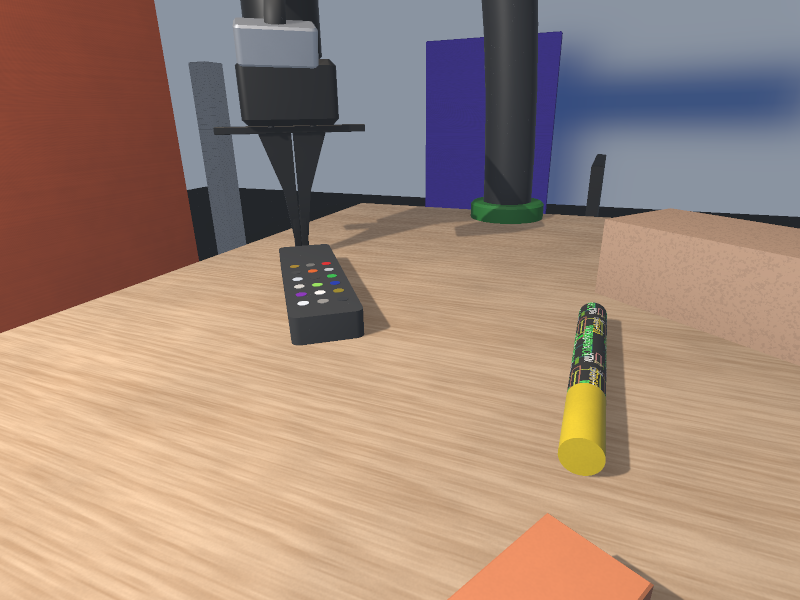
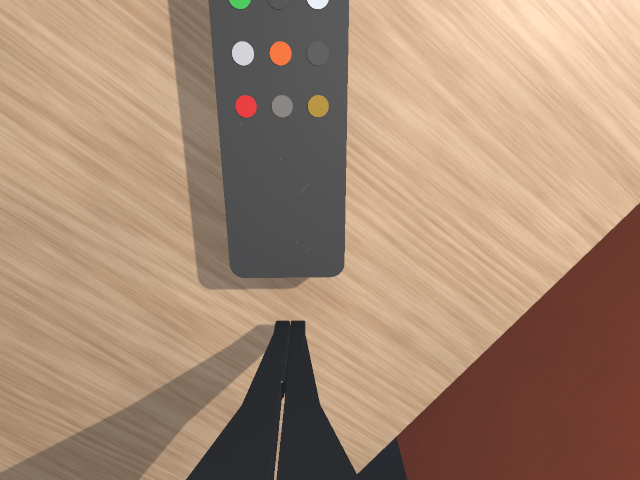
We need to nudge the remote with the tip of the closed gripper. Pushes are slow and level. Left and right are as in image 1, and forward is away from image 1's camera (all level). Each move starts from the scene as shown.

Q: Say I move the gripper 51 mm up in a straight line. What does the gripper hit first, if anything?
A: Nothing

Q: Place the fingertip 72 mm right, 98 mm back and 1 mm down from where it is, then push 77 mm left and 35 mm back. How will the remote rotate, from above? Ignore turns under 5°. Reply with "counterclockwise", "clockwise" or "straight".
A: clockwise

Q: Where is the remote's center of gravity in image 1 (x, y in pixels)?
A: (314, 284)

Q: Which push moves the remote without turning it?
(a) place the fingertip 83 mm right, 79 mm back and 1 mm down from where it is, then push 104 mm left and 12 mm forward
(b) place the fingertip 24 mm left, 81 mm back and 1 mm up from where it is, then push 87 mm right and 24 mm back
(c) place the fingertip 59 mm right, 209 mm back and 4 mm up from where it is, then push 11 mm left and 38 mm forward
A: (c)

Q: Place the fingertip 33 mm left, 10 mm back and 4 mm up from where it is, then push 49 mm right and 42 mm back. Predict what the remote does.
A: It slides, and turns clockwise by about 10° (seen from above).

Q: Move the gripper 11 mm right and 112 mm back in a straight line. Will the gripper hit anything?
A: Yes.

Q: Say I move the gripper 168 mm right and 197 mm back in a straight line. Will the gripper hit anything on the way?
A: Yes

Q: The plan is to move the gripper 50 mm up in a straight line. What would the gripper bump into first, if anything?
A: Nothing

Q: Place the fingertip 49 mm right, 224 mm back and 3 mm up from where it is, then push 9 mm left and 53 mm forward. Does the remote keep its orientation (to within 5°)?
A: Yes.

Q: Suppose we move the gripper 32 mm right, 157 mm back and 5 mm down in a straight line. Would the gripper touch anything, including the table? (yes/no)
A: yes

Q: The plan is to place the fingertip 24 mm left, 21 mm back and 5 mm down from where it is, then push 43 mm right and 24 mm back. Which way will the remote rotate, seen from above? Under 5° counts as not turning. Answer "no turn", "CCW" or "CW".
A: CW

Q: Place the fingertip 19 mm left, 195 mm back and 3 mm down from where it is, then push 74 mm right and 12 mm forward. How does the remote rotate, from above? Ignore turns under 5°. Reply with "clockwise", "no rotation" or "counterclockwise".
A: counterclockwise

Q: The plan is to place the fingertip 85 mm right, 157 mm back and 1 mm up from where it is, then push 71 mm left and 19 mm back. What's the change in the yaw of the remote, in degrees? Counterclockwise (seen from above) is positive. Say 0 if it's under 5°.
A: -32

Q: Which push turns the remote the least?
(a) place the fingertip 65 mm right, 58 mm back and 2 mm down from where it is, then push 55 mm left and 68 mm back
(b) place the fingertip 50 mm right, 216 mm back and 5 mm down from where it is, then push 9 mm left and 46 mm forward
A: (b)
